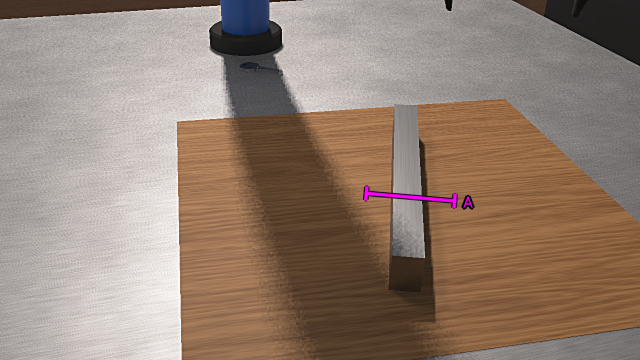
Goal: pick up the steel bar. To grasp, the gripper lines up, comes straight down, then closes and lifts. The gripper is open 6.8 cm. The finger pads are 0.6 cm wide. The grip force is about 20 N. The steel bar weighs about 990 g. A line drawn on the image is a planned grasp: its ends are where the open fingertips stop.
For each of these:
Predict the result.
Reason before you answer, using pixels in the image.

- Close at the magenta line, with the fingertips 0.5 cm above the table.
Open fingertips: [366, 193] and [454, 200]
Way in: clear.
The fingers overlap it by 2.3 cm from their tips.
Width at the pads: 2.0 cm
Once gripped, the pads press on it head-on.
Weight: about 990 g
Center of mass: [405, 181], 0.8 cm horizontally from the middle of where it's gripped
The pads can hold that.
Answer: It's held firmly, and lifts cleanly.
